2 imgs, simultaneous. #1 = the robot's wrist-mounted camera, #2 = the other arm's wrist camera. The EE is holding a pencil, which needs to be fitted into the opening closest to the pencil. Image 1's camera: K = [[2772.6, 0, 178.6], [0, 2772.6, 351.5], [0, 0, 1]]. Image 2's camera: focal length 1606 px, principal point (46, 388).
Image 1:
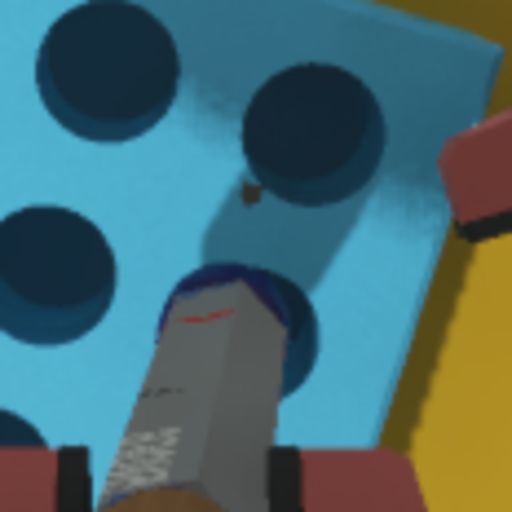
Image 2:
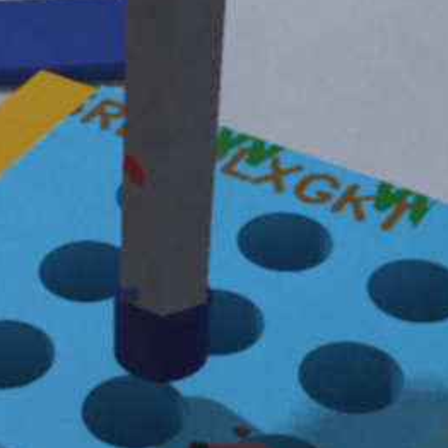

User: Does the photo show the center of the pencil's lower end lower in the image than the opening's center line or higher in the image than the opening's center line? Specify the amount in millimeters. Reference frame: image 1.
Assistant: higher, 2.2 mm

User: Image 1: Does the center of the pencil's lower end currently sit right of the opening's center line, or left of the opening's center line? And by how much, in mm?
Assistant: left, 2.0 mm

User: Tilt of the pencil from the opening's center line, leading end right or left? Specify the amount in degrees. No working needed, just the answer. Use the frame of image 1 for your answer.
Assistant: right, 3°

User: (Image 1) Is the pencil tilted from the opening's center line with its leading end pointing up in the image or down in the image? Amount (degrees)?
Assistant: 0°
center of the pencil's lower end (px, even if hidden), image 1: (225, 323)
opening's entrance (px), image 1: (249, 338)
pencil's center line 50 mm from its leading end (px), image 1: (194, 454)
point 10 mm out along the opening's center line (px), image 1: (252, 359)
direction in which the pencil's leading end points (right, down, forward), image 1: [0.05, -0.16, 0.99]
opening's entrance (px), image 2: (134, 411)
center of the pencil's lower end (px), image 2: (160, 358)
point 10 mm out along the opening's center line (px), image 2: (135, 340)
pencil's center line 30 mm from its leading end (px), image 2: (171, 103)
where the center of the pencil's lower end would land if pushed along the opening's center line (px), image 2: (159, 402)
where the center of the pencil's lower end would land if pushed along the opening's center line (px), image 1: (224, 311)

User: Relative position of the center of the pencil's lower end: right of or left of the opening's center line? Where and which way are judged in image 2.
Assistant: right

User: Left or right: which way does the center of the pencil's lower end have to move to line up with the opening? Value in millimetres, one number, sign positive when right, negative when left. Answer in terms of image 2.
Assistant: -2.6

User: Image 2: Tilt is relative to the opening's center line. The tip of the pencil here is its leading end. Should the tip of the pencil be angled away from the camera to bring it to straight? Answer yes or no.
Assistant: yes
